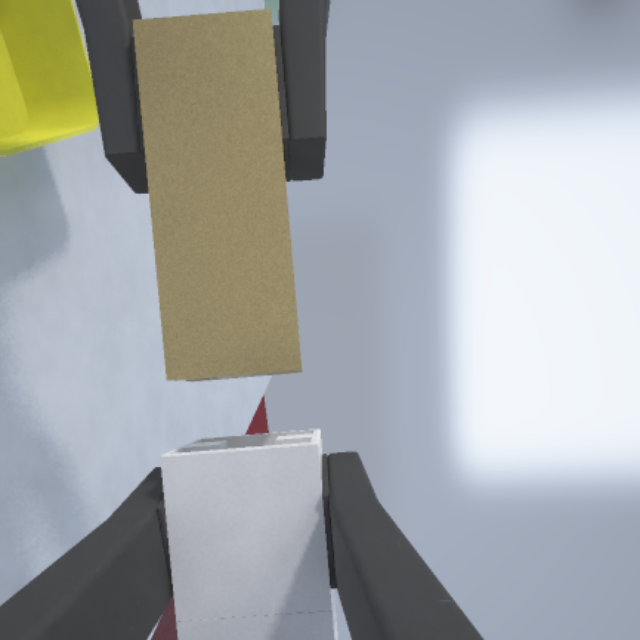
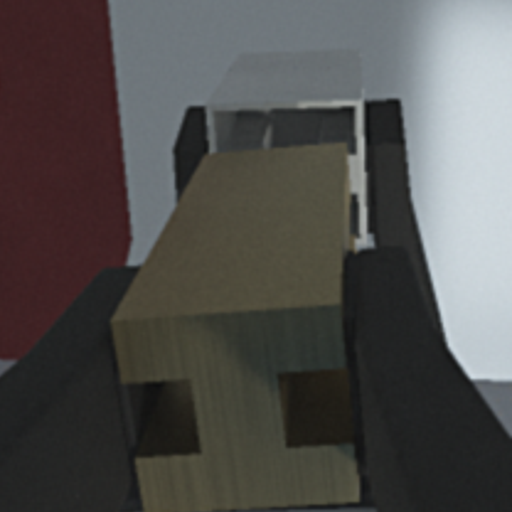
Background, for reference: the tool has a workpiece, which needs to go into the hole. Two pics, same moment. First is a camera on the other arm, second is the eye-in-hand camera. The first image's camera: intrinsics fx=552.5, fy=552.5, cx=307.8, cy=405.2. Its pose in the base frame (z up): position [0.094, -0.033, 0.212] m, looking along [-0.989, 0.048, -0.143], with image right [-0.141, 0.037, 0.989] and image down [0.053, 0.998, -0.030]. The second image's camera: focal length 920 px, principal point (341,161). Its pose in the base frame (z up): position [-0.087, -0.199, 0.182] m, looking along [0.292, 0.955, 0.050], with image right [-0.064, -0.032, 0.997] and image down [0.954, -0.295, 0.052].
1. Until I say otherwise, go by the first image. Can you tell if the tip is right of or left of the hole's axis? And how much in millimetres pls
left, 0.5 mm
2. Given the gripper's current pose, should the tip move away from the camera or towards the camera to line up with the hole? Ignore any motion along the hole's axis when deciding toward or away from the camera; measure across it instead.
away
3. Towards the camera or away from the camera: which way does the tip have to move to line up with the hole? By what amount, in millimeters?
away, 3.0 mm
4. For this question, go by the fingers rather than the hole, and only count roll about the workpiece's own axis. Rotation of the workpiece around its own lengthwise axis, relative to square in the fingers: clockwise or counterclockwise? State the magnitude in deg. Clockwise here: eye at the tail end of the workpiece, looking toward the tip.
0°
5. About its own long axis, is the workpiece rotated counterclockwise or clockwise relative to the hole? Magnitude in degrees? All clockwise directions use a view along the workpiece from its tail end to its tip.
counterclockwise, 3°
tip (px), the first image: (241,376)
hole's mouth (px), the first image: (249,440)
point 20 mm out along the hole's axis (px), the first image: (241,352)
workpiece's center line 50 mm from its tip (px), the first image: (221,146)
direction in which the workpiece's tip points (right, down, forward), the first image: [0.09, 1.00, 0.04]
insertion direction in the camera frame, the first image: [0.09, 1.00, 0.04]
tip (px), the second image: (283,214)
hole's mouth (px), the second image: (288,176)
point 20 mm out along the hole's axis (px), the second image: (280,209)
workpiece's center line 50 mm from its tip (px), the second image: (255,337)
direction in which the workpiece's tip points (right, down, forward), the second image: [0.02, -0.29, 0.96]
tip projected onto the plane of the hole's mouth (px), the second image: (288,190)
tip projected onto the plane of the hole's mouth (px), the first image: (247,441)
